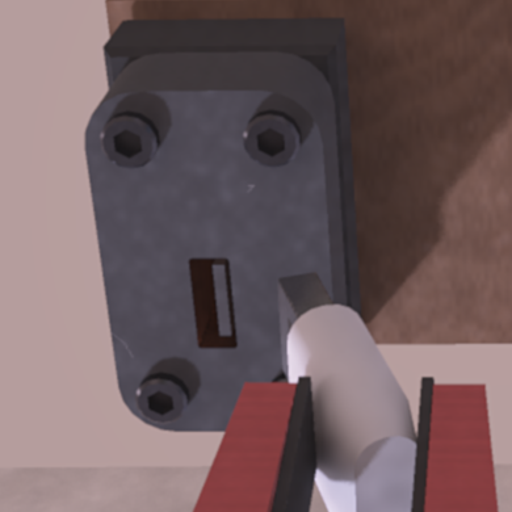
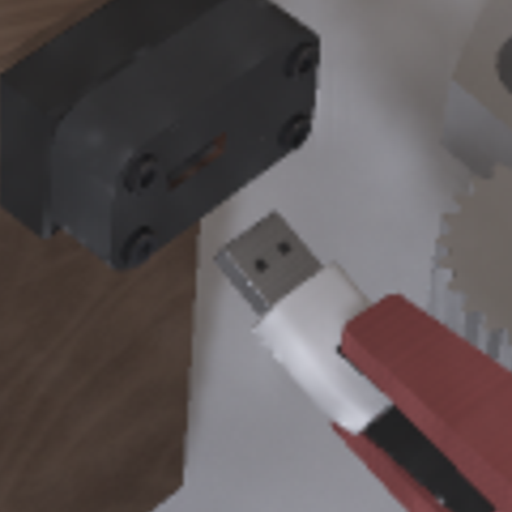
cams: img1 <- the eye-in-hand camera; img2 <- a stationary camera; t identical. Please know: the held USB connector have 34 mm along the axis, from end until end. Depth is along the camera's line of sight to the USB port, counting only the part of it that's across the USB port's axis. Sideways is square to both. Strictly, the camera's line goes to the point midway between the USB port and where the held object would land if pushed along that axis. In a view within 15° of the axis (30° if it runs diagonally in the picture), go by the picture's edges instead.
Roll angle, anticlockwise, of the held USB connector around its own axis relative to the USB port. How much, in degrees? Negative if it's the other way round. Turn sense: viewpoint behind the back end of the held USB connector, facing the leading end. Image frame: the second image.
-1.1
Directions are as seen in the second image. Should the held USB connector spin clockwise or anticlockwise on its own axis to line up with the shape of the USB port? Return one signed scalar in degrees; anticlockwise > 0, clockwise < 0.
1.1
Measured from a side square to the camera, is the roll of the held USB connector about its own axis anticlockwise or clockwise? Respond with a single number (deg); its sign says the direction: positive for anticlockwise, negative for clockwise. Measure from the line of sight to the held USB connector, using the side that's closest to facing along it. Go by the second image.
-31.1
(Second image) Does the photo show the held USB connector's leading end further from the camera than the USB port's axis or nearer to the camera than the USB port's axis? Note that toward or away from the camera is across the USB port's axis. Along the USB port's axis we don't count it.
Further
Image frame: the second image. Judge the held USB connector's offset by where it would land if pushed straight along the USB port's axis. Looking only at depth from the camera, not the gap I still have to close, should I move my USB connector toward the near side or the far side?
Toward the near side.
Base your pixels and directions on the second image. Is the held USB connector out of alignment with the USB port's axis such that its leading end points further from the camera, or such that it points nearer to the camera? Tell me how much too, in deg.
Nearer, 17.0°
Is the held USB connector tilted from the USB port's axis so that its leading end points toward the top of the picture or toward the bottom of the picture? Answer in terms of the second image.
Up
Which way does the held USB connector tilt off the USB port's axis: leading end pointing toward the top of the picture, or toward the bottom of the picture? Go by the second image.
Up
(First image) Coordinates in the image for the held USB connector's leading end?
[299, 320]
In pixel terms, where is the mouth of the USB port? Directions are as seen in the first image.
[213, 304]
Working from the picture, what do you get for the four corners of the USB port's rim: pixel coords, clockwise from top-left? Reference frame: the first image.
[188, 258], [228, 257], [237, 348], [198, 348]
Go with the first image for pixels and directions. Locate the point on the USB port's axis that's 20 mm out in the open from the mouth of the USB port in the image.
[180, 395]
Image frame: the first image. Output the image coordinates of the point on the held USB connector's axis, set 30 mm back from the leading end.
[375, 470]
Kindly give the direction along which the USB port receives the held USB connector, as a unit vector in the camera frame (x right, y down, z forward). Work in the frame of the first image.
[0.01, -0.42, 0.91]
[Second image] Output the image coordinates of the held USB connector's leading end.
[244, 234]
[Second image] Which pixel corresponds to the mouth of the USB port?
[196, 161]
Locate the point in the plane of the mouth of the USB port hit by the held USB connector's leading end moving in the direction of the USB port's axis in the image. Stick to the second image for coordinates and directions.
[205, 204]
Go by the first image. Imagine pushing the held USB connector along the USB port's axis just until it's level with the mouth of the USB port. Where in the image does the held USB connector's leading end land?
[308, 284]
